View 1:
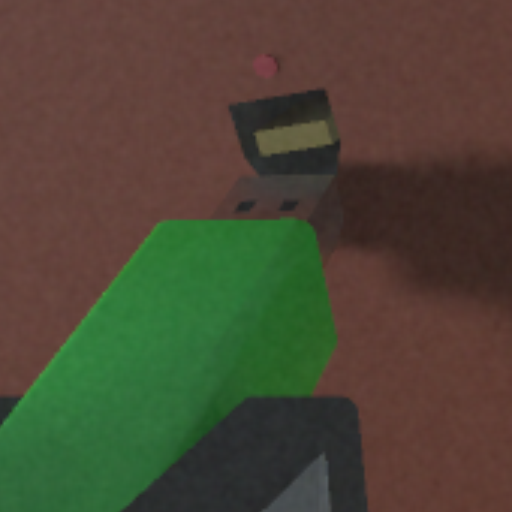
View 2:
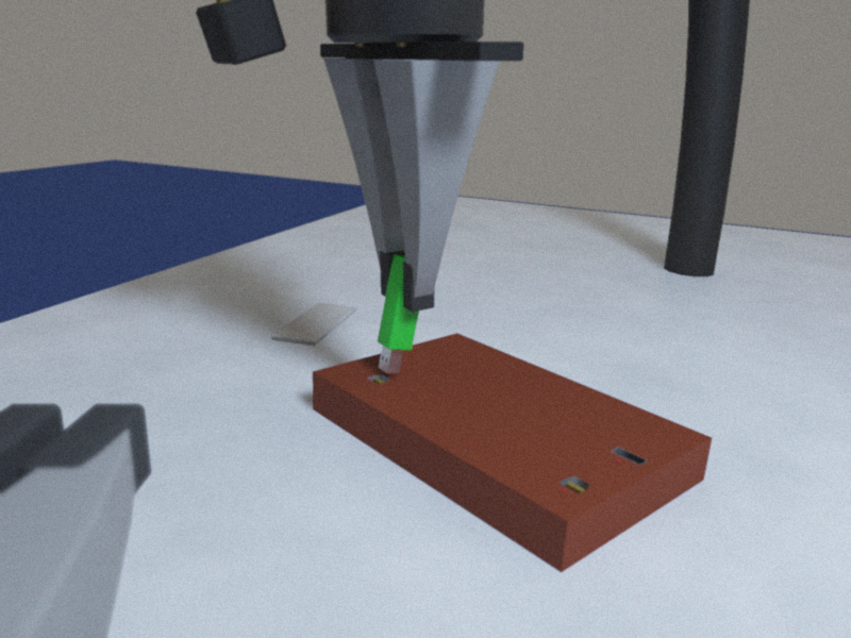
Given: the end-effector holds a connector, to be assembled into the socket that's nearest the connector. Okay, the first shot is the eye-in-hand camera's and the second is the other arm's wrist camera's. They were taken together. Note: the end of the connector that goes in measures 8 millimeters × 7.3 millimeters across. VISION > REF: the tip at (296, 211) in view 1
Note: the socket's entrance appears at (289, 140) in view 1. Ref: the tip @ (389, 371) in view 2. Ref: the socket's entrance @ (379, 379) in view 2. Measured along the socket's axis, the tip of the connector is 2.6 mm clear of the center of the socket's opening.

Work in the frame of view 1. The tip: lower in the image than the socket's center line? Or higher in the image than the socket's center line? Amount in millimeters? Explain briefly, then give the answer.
Tip at (296, 211), socket at (289, 140)
Gap along the axis ≈ 2.6 mm
Pushed straight in, it lands at (307, 201)
Its miss has a component of 61.8 px toward the bottom of the picture
Scale that way ≈ 11.02 px/mm
Offset = 61.8 / 11.02 = 5.6 mm
So: 5.6 mm lower
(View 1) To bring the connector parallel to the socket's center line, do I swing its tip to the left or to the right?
right
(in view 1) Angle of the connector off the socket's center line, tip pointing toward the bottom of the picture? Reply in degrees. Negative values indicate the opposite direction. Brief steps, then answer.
Tip at (296, 211)
30 mm back along its center line: (164, 420)
If it were straight, that would be at (137, 347)
The difference has a component of 76.7 px toward the bottom of the picture
At about 13.4 px/mm, that's 76.7 / 13.4 = 5.7 mm
Its back end leans asin(5.7 / 30) = 11° that way, so its tip points toward the top of the picture
So: -11
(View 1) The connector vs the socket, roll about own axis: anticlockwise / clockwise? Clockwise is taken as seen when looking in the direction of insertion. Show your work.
Across its tip, its midline runs from (249, 211) to (343, 210)
Matched to the socket, that would run from (252, 218) to (341, 203)
So it's rolled about 10° clockwise
So: clockwise
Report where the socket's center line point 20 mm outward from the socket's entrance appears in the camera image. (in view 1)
(191, 212)
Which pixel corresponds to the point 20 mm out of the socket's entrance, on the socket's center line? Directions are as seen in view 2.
(380, 337)
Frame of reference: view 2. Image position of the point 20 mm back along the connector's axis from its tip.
(397, 329)
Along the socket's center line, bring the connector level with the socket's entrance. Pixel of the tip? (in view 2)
(389, 376)
